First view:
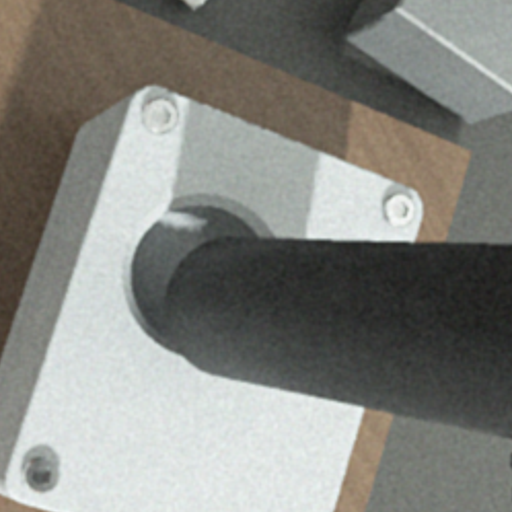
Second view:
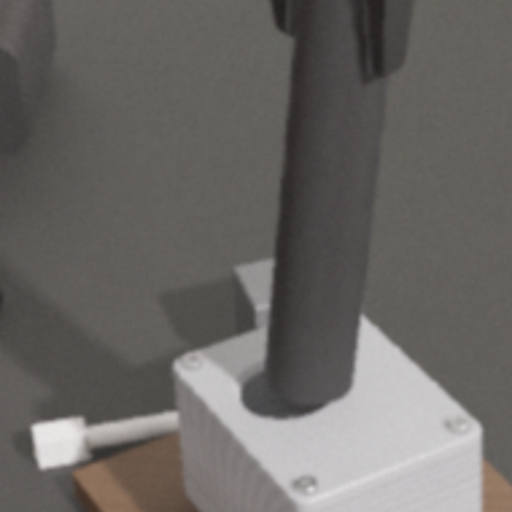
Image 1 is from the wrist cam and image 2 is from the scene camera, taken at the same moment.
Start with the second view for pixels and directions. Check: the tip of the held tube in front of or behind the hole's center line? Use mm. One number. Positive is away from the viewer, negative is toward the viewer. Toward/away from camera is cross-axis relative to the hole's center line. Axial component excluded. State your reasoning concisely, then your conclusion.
The second view: tip at [308, 378], hole at [285, 387]
The first view: tip at [232, 307], hole at [206, 276]
Let g be the gap along the axis, d the offset away from the second view's camera, and s the offset to the right in the second view
s ≈ 6.9 mm
In the second view it looks 2.2 mm out along the axis: 0.8 g + 0.59 d = 2.2
In the first view it looks 3.7 mm out along the axis: 0.28 g + 0.8 d + 0.53 s = 3.7
Solving: g = 3.7 mm, d = -1.2 mm
So: -1.2
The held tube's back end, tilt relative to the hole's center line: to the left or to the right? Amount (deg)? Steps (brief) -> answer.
Tip at [308, 378]
50 mm back along its center line: [323, 230]
If it were straight, that would be at [300, 232]
The difference has a component of 23.7 px to the right
At about 3.6 px/mm, that's 23.7 / 3.6 = 6.6 mm
Its back end leans asin(6.6 / 50) = 8° that way, so its tip points to the left
So: Right, 8 deg
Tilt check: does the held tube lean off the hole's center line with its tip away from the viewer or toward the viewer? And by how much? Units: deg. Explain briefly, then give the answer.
If it were straight, the held tube would be seen about 54° from end-on
It's seen about 55° from end-on
Its back end leans 55 - 54 = 1° away from the viewer, so its tip points toward the viewer
So: Toward, 1 deg
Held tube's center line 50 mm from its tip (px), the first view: [356, 322]
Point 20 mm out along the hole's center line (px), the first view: [237, 271]
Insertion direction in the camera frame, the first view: [-0.47, 0.01, 0.88]
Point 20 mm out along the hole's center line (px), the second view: [281, 331]
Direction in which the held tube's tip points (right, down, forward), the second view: [-0.09, 0.85, 0.52]
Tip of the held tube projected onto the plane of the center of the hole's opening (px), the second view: [309, 388]
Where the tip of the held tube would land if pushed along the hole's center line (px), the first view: [226, 308]
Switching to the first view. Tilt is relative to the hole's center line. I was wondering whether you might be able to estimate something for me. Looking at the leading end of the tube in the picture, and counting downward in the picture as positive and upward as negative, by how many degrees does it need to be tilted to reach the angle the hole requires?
+5°
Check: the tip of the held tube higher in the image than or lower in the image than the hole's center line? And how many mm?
Lower, 6.4 mm
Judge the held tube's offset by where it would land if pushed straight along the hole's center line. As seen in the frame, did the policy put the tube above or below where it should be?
Below
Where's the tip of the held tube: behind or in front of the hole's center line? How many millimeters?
Behind, 3.0 mm
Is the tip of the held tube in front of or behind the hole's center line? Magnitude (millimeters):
Behind, 3.0 mm
